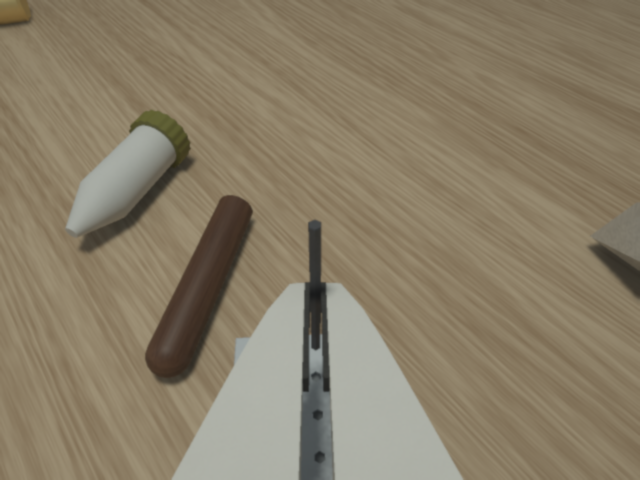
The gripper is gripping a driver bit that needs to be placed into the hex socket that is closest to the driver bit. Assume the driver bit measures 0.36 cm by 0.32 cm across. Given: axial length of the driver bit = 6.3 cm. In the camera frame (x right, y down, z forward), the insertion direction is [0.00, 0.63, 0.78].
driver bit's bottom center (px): (315, 346)
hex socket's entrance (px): (316, 376)
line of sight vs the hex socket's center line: 23 deg
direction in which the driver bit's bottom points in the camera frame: [0.00, 0.63, 0.78]
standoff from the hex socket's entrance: 24 mm
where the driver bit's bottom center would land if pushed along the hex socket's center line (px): (316, 374)
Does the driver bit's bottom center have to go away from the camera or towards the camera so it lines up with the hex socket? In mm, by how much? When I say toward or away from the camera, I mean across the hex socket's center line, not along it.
towards, 1 mm
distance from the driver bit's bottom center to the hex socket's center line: 1 mm
